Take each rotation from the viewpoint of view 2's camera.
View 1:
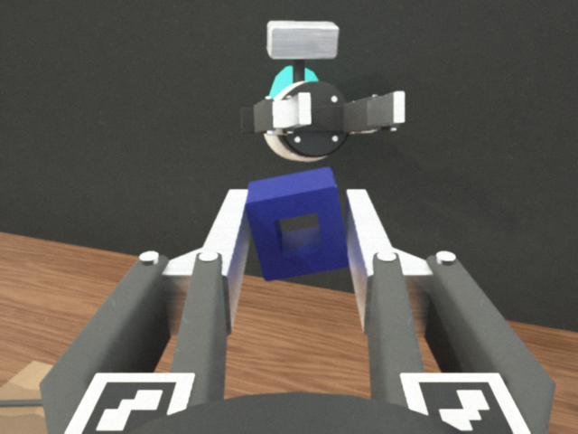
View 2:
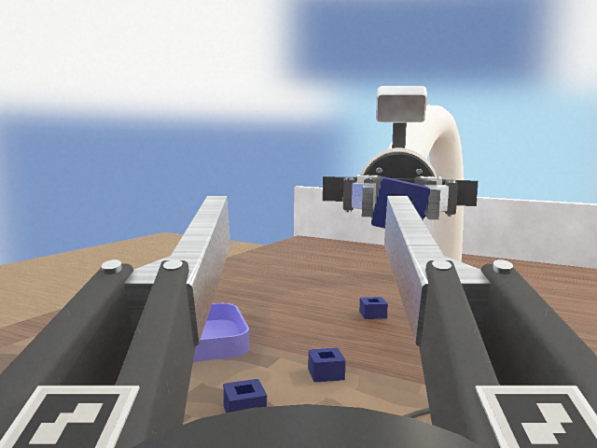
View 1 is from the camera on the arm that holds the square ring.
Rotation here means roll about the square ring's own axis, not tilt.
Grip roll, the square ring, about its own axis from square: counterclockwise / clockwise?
Clockwise
